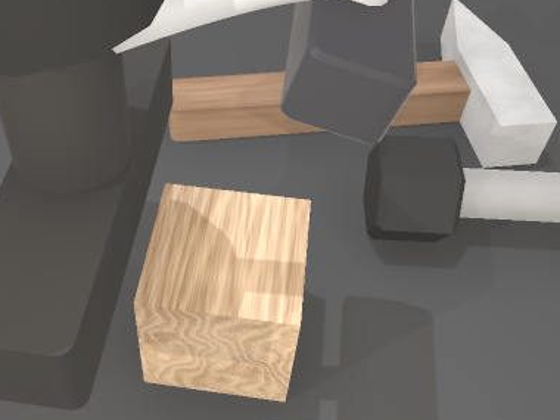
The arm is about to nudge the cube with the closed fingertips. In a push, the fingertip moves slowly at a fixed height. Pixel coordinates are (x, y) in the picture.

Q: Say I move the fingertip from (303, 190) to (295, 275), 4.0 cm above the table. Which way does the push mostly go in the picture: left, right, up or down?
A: down

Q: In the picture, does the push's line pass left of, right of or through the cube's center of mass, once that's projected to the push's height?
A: Right of it

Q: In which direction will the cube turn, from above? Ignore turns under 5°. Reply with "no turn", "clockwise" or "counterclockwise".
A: clockwise
